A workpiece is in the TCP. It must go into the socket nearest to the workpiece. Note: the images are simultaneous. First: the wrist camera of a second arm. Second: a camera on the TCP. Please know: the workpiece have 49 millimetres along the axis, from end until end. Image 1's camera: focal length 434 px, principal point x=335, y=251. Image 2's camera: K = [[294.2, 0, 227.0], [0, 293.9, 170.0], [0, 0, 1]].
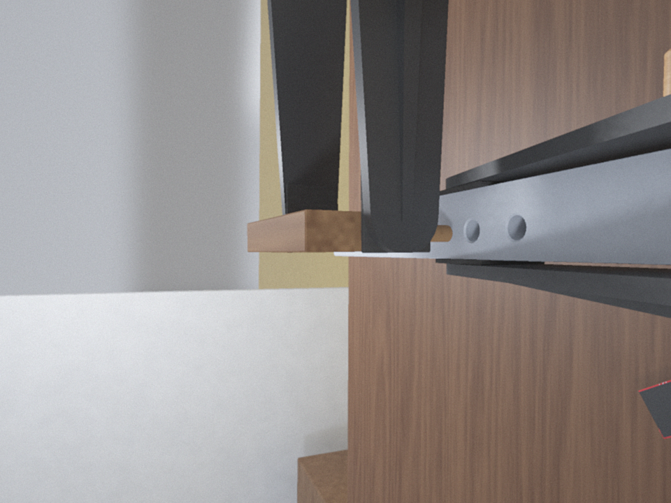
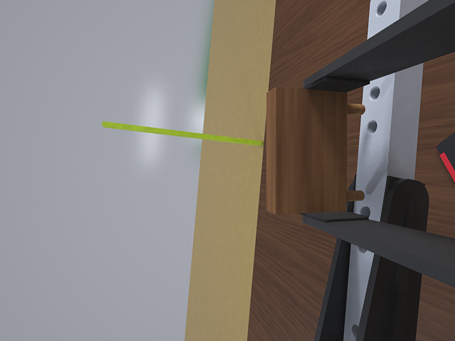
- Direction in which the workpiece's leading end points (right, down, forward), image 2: [0.96, 0.00, 0.27]

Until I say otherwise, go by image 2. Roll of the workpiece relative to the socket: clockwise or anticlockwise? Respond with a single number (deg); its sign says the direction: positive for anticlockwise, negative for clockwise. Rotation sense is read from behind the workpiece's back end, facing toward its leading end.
0.0
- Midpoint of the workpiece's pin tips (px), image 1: x=407, y=235
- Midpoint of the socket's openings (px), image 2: x=368, y=169

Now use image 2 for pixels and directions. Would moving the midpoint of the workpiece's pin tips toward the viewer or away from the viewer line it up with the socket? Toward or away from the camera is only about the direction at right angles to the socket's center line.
Toward

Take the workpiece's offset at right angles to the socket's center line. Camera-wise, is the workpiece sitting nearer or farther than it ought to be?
farther
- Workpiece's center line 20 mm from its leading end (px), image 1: x=356, y=235

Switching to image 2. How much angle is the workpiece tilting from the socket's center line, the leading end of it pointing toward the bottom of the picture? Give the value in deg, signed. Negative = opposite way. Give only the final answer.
-4.8
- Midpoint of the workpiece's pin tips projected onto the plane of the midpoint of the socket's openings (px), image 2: x=368, y=153
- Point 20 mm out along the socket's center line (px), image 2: x=333, y=166
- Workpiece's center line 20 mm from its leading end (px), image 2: x=327, y=152
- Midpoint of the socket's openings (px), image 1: x=429, y=233
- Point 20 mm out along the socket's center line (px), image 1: x=376, y=233
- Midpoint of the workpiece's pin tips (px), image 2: x=362, y=152
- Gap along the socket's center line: 3.9 mm
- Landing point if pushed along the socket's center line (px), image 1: x=417, y=235

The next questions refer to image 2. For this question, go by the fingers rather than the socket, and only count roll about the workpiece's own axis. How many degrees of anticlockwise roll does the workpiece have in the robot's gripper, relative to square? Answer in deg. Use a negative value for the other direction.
0.0
